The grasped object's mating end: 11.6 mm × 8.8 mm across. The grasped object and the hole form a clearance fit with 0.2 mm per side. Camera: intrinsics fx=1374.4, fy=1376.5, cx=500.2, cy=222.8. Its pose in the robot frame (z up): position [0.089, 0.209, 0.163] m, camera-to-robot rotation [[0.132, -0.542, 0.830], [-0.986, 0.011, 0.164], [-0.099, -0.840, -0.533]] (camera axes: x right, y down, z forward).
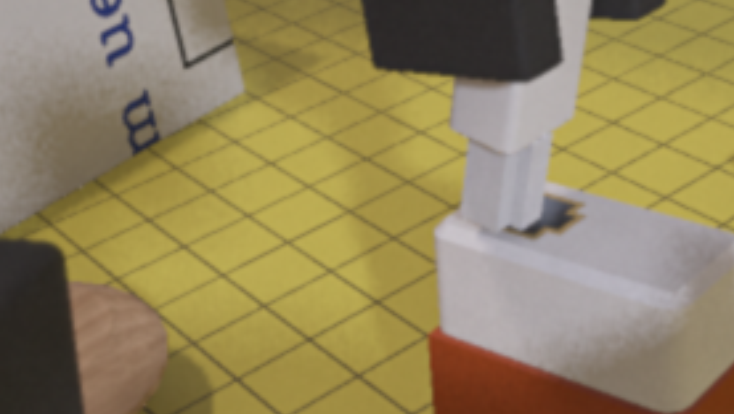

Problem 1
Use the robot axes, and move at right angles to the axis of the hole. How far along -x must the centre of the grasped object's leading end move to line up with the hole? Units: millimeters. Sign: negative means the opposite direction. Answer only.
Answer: -4.7

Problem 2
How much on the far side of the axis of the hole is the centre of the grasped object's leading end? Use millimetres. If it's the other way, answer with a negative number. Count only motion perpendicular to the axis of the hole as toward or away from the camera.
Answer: -4.0

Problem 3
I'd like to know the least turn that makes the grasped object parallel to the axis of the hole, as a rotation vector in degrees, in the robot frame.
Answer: [-9, 5, 1]

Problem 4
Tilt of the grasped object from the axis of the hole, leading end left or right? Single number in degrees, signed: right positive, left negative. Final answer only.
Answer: -8

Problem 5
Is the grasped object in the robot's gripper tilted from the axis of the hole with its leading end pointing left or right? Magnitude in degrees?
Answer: 8 degrees left

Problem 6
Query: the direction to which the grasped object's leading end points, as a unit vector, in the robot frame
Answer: [-0.01, 0.20, -0.98]

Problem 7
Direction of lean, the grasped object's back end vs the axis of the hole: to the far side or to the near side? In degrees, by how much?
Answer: 6 degrees to the near side

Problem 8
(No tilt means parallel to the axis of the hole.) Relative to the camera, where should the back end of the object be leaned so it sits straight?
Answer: Away from the camera

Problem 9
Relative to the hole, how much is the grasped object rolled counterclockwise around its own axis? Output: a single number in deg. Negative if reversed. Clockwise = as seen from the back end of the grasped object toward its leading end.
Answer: 0

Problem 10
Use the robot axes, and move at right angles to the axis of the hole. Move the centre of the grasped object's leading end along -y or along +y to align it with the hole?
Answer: -y
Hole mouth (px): (536,214)
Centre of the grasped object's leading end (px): (500,210)
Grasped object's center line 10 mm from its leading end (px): (508,153)
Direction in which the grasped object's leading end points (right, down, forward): [-0.11, 0.83, 0.55]
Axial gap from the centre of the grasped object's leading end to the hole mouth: 3.0 mm
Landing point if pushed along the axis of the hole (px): (501,228)
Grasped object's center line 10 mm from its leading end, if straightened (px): (498,149)
